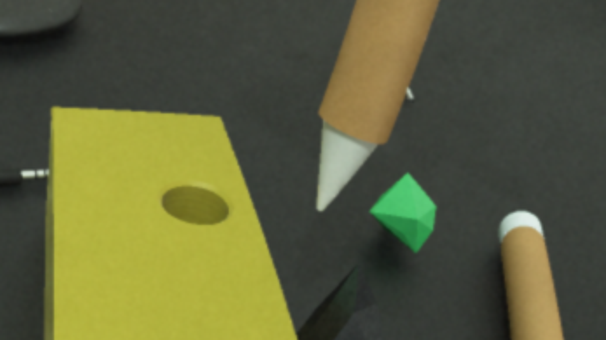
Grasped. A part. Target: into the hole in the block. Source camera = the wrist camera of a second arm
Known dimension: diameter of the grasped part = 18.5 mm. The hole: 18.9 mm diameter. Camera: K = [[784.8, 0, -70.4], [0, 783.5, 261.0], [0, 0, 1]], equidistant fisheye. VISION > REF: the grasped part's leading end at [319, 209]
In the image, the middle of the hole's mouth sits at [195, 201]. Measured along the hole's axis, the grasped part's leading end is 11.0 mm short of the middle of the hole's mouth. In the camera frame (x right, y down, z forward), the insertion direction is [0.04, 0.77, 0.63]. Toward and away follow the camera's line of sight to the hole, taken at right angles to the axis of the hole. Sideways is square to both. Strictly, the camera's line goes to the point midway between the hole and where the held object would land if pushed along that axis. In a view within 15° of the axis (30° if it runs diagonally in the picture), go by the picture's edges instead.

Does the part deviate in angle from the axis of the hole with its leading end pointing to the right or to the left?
left
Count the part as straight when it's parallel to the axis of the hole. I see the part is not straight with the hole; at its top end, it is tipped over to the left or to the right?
It is tipped to the right.
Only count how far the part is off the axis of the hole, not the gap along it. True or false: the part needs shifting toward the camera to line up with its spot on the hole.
False
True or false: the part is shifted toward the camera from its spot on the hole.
True
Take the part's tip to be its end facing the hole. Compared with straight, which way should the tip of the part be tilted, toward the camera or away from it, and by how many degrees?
Away from the camera, 9°
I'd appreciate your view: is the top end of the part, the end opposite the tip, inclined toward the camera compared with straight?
No
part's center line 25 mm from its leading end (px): [355, 120]
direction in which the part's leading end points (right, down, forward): [-0.14, 0.82, 0.56]
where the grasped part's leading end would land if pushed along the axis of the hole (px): [309, 243]
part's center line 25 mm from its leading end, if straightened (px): [343, 123]
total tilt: 11°
